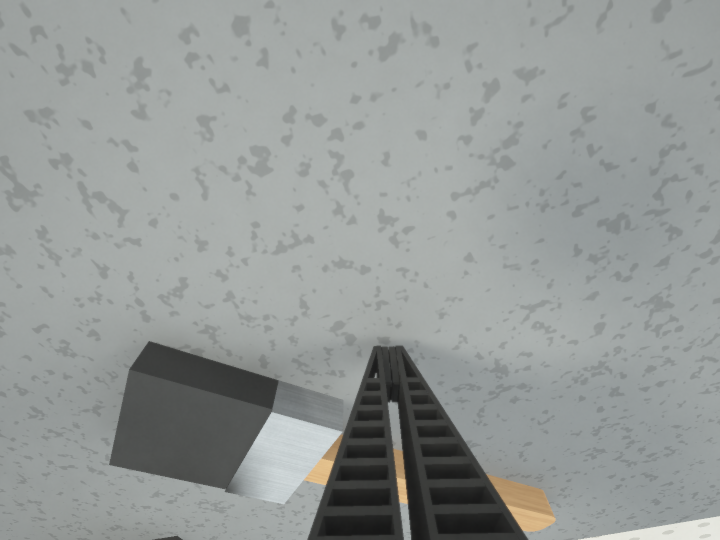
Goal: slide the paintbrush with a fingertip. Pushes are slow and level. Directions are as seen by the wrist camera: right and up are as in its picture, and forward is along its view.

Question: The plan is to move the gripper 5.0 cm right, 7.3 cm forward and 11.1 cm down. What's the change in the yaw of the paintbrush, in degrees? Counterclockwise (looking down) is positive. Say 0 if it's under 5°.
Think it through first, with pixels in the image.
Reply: The push goes from (387, 355) to (469, 528).
In the image, it goes mostly down.
The center of mass is at (314, 455).
The push's line passes right of the center of mass.
Pushing down, right of the center of mass, turns it clockwise.
Answer: -20
